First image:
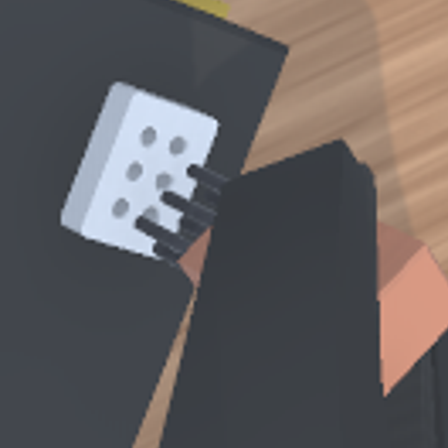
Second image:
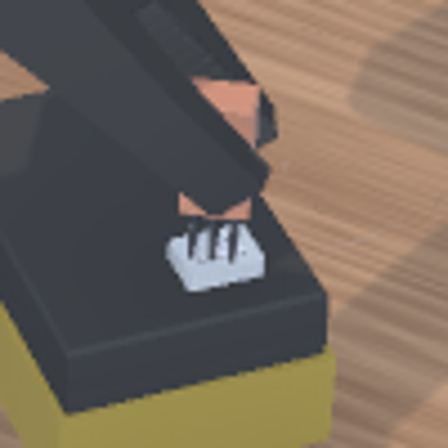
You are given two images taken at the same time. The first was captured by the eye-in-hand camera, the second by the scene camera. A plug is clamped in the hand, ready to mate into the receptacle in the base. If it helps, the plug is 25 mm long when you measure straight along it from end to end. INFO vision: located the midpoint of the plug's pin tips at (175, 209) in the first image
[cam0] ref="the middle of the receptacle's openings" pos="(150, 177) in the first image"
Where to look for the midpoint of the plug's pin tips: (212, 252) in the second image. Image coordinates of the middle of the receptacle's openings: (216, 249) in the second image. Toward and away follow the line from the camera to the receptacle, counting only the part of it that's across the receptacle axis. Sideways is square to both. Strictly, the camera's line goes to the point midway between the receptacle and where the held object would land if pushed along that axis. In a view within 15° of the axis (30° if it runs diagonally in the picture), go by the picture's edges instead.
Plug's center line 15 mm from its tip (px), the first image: (308, 278)
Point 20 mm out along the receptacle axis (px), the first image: (330, 268)
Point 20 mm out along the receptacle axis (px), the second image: (224, 122)
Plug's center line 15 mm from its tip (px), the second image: (218, 157)
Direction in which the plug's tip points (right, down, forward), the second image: [-0.06, 0.85, 0.53]
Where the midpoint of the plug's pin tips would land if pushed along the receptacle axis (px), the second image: (212, 260)
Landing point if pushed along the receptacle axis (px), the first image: (164, 203)

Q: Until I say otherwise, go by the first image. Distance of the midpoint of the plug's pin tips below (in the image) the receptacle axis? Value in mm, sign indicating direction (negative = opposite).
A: 1.2

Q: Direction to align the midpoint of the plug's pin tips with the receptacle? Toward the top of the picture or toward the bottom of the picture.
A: Up

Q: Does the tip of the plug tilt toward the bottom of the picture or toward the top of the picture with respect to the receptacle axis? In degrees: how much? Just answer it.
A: 0 deg

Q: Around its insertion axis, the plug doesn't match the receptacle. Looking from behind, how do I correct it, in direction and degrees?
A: Counter-clockwise by 30°

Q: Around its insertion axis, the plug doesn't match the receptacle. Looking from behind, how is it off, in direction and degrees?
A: Clockwise by 30°

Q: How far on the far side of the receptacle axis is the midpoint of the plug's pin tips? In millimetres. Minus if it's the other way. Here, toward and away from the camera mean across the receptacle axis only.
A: 2.1

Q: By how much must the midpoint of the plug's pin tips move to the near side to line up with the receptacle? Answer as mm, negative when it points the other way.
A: 2.1
